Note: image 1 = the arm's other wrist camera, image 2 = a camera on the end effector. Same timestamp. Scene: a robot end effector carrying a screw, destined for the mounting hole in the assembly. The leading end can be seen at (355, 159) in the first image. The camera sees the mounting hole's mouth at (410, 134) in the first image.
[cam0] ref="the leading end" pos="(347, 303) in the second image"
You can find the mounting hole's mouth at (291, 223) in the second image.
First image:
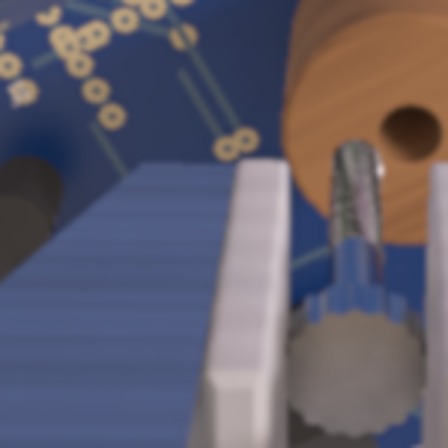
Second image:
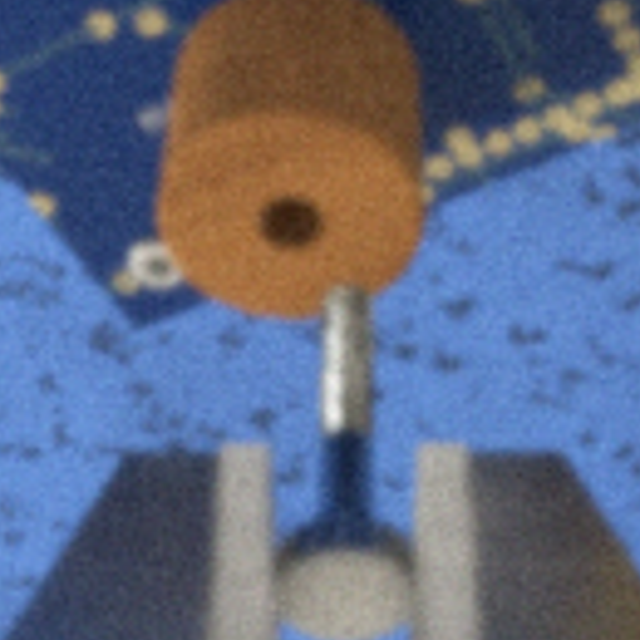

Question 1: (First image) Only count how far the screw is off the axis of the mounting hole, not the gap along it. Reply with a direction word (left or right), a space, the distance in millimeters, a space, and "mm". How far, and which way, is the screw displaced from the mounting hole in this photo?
left 3 mm

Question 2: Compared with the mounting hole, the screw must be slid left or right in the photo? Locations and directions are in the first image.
Right

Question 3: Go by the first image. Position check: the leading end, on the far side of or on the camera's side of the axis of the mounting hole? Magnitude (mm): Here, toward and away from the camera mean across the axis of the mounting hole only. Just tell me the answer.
camera's side, 1 mm

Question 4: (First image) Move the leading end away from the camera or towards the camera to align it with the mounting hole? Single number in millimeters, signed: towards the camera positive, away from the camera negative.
-1
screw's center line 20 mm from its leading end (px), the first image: (355, 344)
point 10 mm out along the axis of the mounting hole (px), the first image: (414, 207)
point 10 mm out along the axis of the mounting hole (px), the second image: (287, 333)
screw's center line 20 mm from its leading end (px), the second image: (345, 560)
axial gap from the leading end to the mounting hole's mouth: 6 mm
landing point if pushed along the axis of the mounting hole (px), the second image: (347, 237)
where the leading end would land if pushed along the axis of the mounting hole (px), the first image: (356, 117)

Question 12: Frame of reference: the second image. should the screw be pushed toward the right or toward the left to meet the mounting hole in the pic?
toward the left

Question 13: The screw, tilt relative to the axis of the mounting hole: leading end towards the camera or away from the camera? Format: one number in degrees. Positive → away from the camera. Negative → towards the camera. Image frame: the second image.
1.0
